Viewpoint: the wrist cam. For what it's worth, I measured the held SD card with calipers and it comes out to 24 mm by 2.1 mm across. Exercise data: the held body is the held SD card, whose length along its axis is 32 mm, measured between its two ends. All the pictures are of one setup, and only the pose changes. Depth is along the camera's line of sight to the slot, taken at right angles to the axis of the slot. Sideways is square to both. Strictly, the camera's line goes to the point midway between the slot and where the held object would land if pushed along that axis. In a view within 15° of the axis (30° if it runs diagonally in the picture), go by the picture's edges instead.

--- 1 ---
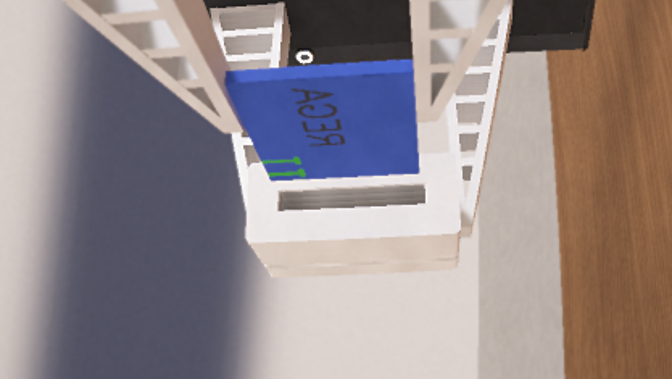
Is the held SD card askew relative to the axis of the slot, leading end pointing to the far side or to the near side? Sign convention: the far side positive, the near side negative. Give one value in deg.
0

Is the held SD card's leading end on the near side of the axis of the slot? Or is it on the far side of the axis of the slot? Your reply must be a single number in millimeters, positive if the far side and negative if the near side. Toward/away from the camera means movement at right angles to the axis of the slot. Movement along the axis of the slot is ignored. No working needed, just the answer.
0.0

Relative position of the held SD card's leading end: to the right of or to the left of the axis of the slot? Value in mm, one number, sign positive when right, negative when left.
0.0

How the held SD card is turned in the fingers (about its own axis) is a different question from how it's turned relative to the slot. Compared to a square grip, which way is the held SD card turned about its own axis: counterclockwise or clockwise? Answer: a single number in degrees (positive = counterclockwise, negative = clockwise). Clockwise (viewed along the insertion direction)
0

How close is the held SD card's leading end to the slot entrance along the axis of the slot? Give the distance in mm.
11.2 mm

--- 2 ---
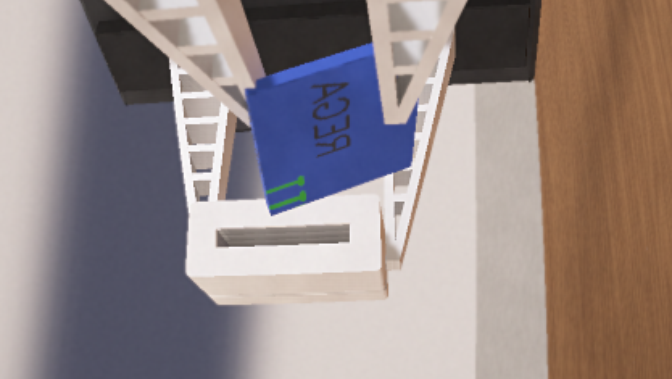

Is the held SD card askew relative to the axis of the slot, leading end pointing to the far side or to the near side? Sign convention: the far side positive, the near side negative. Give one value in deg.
-5

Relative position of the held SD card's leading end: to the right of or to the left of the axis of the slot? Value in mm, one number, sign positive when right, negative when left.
12.5

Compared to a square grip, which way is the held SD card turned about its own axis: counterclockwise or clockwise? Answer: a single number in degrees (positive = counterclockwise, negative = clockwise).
22

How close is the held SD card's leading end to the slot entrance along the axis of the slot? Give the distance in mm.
23.5 mm

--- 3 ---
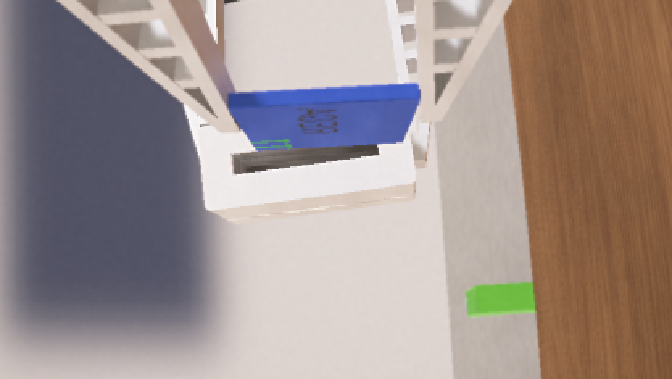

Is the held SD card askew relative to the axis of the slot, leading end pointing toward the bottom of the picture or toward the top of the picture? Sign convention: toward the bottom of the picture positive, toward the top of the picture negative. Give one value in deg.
-2

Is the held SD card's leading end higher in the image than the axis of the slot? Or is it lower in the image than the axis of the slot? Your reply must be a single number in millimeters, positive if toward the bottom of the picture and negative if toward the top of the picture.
-0.7

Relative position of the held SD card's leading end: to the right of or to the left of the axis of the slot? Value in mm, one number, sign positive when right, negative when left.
5.0

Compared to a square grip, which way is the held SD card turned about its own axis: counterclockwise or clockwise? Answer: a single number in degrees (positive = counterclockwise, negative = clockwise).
1

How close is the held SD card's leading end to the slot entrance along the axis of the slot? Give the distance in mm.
Hard to tell when looking along the axis: probably 0 to 14 mm. A side view would help.

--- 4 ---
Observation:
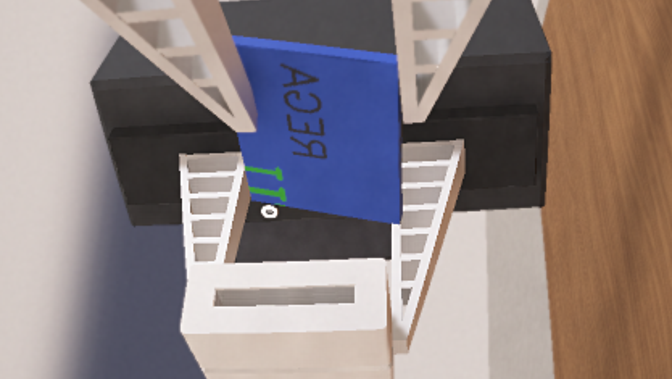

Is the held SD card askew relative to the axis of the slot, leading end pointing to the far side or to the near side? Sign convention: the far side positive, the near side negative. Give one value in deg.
-1

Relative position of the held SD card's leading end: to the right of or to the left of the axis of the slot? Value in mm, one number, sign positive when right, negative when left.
10.5

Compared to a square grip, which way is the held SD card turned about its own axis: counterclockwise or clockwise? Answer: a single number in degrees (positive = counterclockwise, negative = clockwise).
-13

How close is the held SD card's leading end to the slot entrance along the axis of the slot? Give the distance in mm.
23.4 mm

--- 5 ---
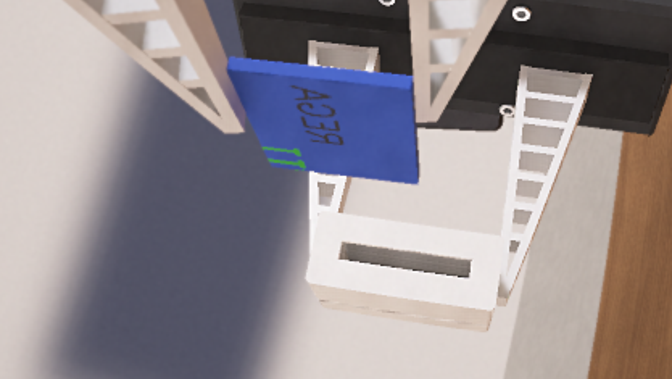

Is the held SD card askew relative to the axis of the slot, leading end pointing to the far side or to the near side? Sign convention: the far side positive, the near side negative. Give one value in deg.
0

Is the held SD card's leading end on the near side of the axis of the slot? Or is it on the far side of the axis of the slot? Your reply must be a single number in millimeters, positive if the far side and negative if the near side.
7.6

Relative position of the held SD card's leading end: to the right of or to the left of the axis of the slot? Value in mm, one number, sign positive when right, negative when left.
-6.9

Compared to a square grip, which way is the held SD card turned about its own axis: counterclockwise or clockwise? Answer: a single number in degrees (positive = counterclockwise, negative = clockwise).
-11

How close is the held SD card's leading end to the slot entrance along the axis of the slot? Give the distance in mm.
31.5 mm

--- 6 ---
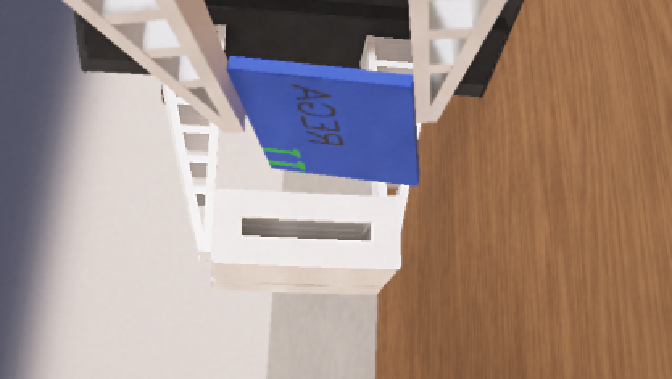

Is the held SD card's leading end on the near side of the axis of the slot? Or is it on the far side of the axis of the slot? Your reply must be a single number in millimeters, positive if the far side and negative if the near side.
1.0

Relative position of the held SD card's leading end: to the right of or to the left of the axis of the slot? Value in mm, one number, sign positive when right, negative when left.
2.3

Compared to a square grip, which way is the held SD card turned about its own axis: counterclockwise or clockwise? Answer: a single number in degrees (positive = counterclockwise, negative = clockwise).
-11

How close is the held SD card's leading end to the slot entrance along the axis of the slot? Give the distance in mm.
30.6 mm

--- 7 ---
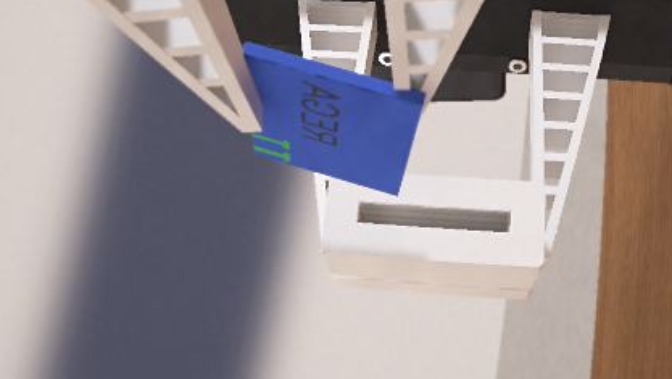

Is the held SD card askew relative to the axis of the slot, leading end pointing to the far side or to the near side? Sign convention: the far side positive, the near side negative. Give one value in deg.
2

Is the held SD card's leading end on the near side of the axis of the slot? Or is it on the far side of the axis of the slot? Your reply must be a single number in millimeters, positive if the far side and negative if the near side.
7.9

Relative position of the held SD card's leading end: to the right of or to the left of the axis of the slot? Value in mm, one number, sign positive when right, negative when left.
-15.9

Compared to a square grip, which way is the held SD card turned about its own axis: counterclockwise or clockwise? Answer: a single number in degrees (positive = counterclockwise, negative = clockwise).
-18

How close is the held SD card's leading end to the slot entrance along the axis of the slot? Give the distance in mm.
8.9 mm

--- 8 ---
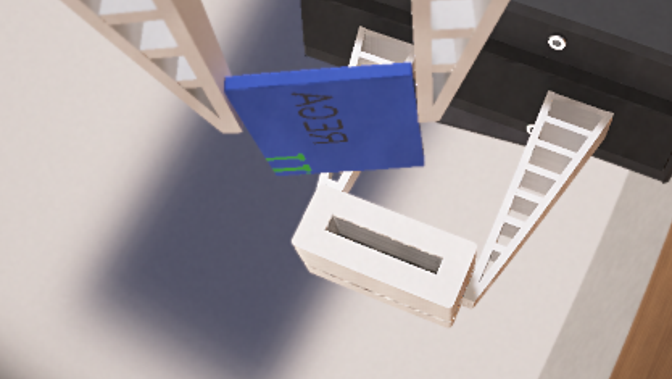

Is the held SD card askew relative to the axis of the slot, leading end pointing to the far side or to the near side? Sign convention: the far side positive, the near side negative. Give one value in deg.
2

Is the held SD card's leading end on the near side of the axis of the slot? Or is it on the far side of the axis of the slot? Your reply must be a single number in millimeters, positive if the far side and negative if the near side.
0.6

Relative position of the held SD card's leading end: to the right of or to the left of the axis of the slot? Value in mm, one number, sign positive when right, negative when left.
-2.1

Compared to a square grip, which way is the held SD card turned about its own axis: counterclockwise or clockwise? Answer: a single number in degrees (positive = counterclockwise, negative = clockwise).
0

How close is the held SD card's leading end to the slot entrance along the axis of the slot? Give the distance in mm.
43.3 mm
